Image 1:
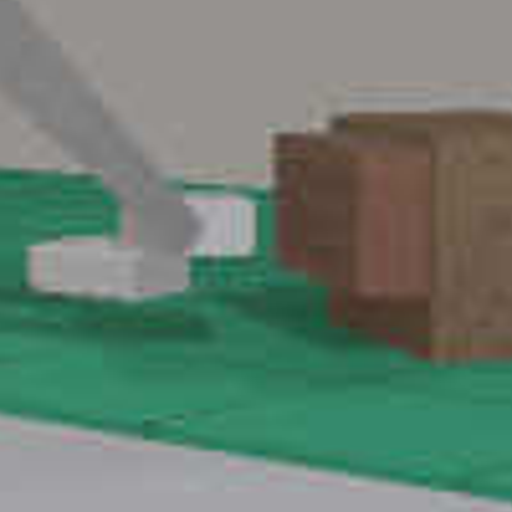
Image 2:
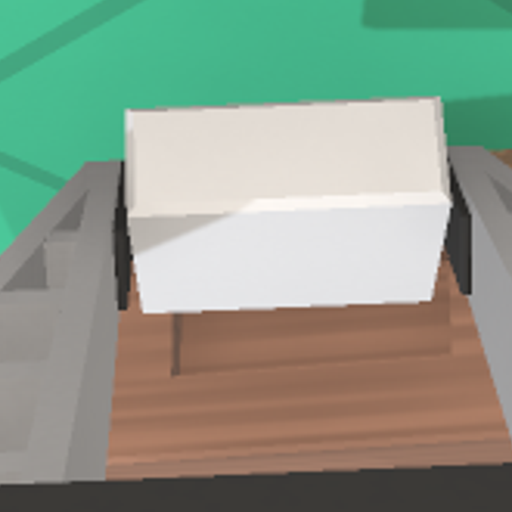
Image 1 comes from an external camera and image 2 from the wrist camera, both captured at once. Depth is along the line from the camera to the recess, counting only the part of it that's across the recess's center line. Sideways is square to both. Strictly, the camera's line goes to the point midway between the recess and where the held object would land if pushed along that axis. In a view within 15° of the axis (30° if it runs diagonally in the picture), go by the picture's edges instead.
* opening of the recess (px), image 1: (310, 220)
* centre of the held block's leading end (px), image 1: (246, 223)
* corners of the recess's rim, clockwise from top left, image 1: (285, 181), (337, 196), (336, 261), (284, 243)
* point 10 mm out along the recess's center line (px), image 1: (257, 222)
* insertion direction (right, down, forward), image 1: [0.98, -0.05, 0.19]
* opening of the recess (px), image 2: (308, 311)
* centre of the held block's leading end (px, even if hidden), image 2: (283, 260)
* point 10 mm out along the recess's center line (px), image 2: (288, 270)
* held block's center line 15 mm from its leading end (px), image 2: (285, 188)
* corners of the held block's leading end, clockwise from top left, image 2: (149, 225), (413, 214), (421, 297), (151, 308)
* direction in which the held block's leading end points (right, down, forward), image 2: [0.02, 0.42, 0.91]
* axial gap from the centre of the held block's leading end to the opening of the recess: 12 mm
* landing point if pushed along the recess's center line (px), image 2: (308, 311)
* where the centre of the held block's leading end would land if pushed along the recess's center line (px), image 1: (310, 220)

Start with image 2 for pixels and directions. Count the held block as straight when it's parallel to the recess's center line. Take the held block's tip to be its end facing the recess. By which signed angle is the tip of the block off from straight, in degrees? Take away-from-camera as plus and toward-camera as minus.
+5.4°

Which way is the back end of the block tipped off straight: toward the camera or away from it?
The back end is tipped toward the camera.

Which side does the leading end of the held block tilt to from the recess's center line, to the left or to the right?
left

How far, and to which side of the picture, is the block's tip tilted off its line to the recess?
10.7° to the left

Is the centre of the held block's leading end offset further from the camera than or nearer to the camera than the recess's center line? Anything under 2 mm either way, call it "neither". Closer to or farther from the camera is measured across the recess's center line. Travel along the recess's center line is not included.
neither

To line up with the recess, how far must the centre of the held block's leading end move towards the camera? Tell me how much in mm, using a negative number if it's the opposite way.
0

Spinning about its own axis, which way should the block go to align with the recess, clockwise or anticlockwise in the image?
It should go clockwise.
